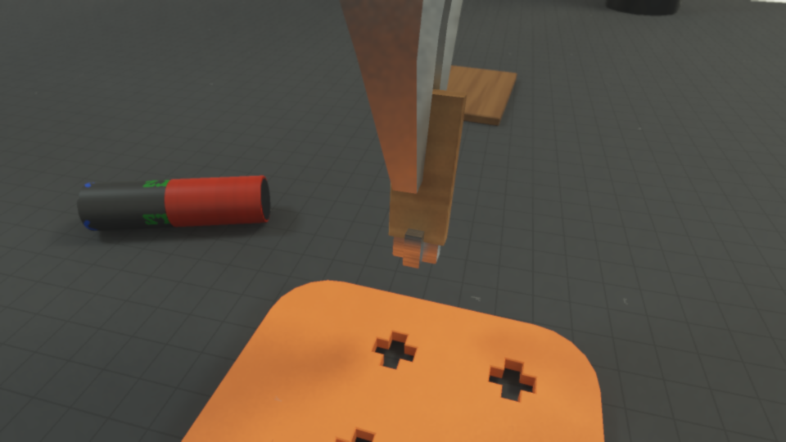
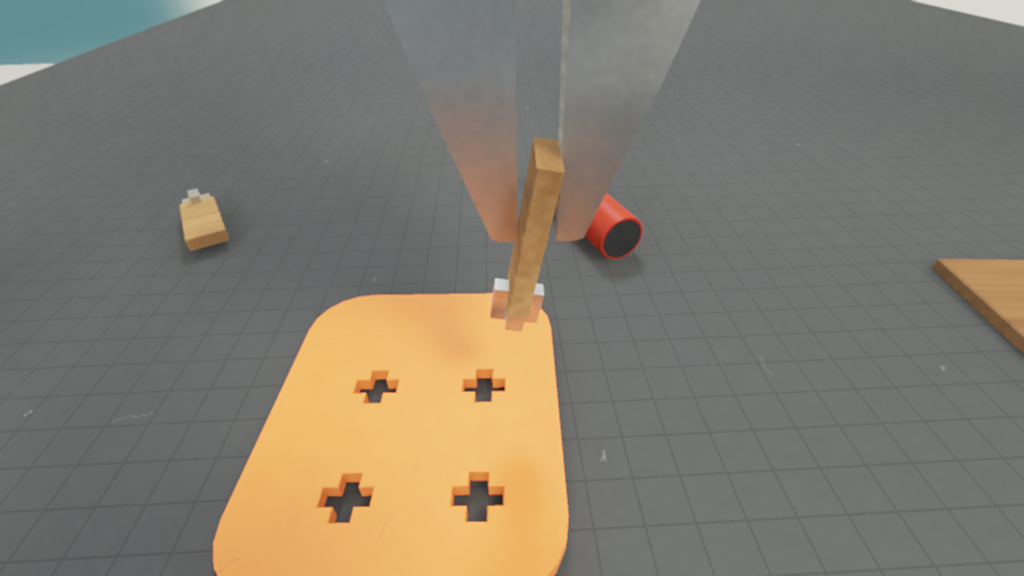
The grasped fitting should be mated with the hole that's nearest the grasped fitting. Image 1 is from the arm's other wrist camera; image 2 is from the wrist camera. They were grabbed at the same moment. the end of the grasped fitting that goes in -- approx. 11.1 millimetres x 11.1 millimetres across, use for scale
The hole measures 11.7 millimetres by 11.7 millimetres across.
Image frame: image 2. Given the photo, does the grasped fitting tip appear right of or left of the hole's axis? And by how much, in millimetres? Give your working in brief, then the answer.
Tip at (513, 315), hole at (483, 384)
Gap along the axis ≈ 28.0 mm
Pushed straight in, it lands at (514, 392)
Its miss has a component of 30.5 px right
Scale that way ≈ 3.65 px/mm
Offset = 30.5 / 3.65 = 8.4 mm
So: 8.4 mm right
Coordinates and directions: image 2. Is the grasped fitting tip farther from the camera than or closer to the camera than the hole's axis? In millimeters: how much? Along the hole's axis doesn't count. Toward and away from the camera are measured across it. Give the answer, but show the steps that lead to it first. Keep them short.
Image 2: tip at (513, 315), hole at (483, 384)
Image 1: tip at (416, 255), hole at (394, 349)
Let g be the gap along the axis, d the offset away from image 2's camera, and s the offset to the right in image 2
s ≈ 8.4 mm
In image 2 it looks 15.2 mm out along the axis: 0.65 g + 0.76 d - 0.04 s = 15.2
In image 1 it looks 5.2 mm across the axis (right is positive): -0.98 d + 0.22 s = 5.2
Solving: g = 27.9 mm, d = -3.4 mm
So: 3.4 mm closer
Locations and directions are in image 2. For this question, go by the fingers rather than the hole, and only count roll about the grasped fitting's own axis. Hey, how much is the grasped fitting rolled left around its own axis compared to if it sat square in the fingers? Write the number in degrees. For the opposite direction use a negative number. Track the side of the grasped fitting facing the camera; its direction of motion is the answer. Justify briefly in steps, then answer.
Across its tip, its midline runs from (491, 312) to (535, 318)
Square in the fingers, that would run from (491, 312) to (535, 318)
So it's rolled about 0°
So: 0
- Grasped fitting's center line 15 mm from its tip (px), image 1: (420, 201)
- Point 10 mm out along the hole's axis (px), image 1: (394, 325)
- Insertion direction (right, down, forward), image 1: [0.00, 0.79, 0.61]
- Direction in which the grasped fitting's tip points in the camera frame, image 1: [-0.05, 0.88, 0.47]
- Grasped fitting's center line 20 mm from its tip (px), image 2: (528, 245)
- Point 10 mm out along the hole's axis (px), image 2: (481, 359)
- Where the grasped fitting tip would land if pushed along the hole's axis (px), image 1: (412, 327)
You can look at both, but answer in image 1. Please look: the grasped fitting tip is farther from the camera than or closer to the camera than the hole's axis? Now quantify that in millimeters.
7.6 mm farther
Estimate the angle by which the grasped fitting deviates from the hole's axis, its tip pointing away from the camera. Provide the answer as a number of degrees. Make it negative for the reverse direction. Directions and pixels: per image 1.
-10
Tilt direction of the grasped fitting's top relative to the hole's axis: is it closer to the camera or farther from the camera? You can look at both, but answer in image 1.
Farther
